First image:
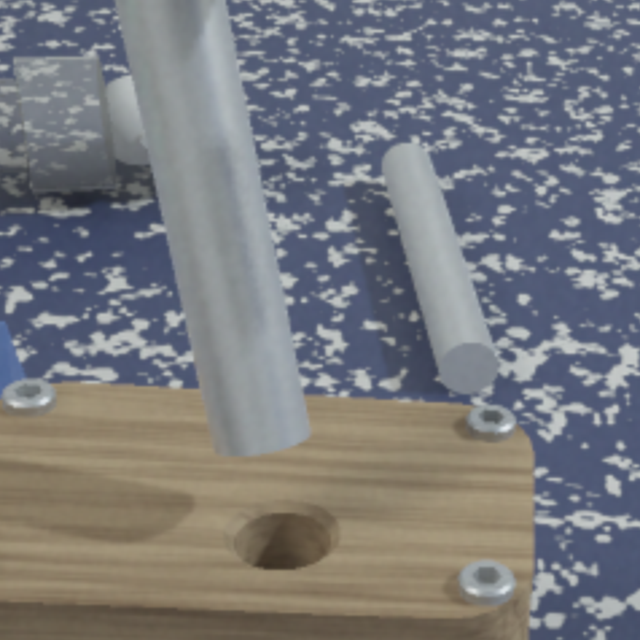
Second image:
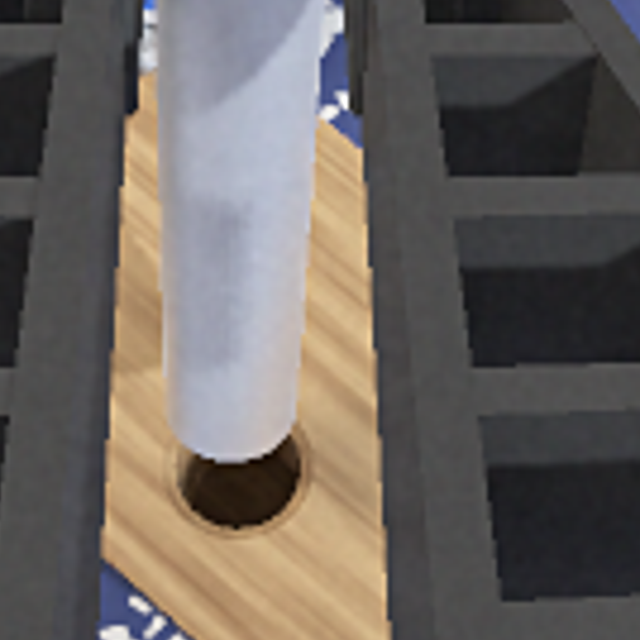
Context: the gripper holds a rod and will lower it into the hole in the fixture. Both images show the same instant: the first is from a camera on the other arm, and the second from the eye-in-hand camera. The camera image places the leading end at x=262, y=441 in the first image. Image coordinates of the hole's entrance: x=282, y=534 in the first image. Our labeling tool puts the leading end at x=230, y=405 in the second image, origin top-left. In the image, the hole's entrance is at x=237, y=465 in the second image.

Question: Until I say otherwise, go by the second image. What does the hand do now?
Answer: Swing the rod's rear end 4° left and 22° down in the image, pivoting on its leading end. Shift the rod 3.2 mm down in the image. Then slide it straight in.
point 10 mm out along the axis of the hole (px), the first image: x=279, y=463
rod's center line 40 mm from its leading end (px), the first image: x=186, y=76
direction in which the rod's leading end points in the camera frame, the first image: [0.12, 0.94, 0.33]
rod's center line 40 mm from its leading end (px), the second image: x=237, y=77
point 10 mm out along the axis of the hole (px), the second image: x=231, y=446
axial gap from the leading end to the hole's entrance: 11.2 mm
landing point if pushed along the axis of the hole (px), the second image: x=237, y=430
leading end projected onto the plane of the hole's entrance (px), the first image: x=266, y=520
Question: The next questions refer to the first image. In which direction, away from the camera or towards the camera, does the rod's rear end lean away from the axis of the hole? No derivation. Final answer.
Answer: away
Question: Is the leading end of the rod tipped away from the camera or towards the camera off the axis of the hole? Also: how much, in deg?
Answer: towards, 20°
